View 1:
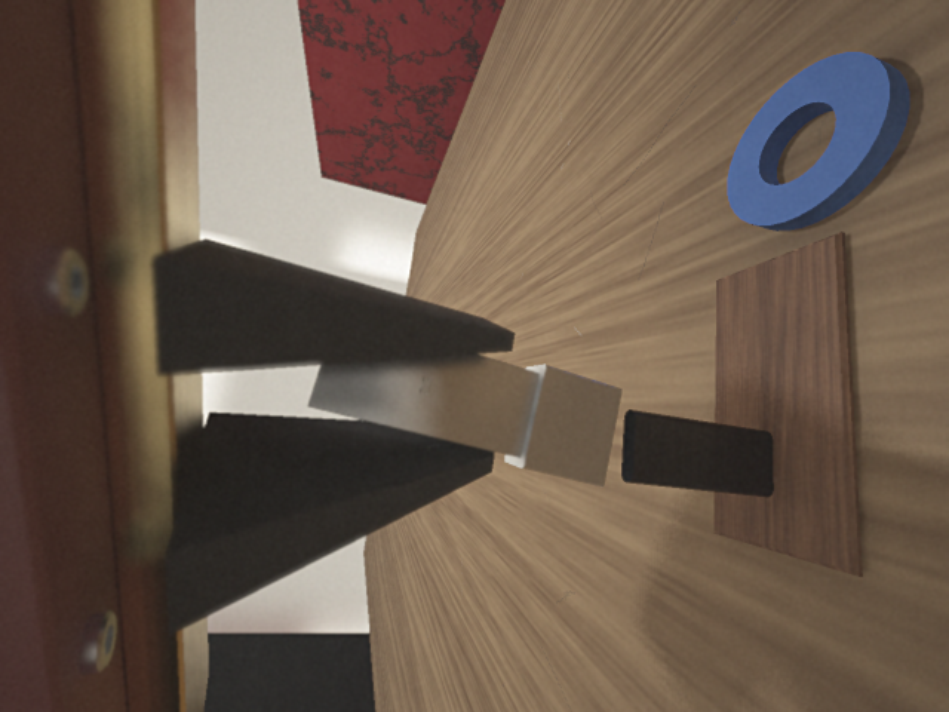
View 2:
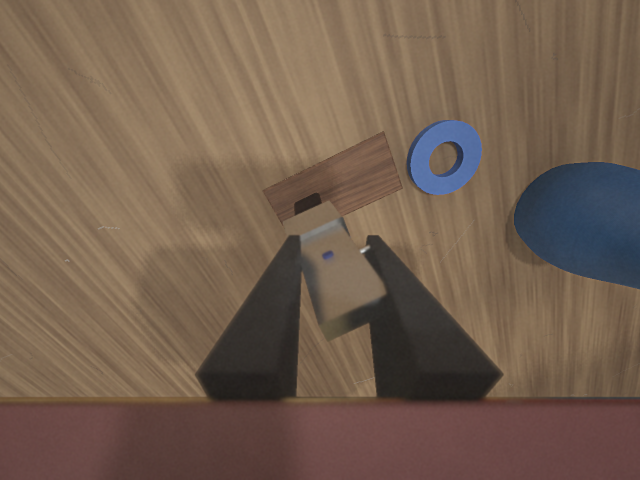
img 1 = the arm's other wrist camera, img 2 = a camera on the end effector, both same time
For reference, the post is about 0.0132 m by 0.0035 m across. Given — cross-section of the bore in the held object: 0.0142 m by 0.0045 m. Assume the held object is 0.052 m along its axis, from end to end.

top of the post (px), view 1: (628, 445)
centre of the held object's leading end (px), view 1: (600, 435)
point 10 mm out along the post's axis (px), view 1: (579, 439)
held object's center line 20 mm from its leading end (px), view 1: (505, 409)
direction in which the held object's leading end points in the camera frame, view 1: [0.92, 0.28, 0.27]
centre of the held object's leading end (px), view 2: (310, 220)
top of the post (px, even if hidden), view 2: (311, 228)
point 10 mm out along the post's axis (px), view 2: (313, 240)
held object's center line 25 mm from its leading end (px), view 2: (326, 253)
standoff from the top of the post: 3.2 mm
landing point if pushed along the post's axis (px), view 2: (309, 217)
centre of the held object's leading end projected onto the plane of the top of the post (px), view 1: (615, 437)
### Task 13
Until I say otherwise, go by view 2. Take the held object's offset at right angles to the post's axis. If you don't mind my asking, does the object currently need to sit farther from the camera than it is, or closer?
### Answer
farther
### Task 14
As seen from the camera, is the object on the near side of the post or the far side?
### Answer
near
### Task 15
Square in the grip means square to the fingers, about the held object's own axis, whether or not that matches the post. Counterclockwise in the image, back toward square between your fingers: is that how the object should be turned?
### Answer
No
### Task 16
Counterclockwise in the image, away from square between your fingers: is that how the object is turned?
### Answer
Yes
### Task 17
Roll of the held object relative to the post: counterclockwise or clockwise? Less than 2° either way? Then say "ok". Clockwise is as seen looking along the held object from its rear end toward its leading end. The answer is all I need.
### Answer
clockwise
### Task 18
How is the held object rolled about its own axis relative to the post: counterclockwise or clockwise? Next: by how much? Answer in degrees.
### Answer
3° clockwise
